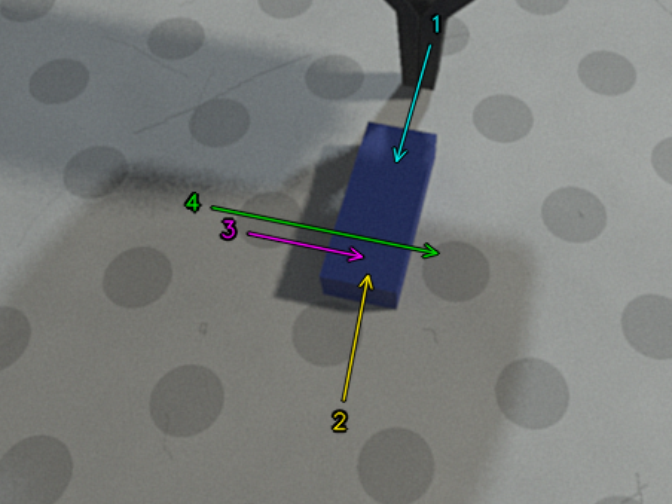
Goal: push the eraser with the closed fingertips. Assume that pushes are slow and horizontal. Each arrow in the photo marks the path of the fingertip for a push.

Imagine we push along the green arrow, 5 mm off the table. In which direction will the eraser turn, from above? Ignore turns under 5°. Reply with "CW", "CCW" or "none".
CCW
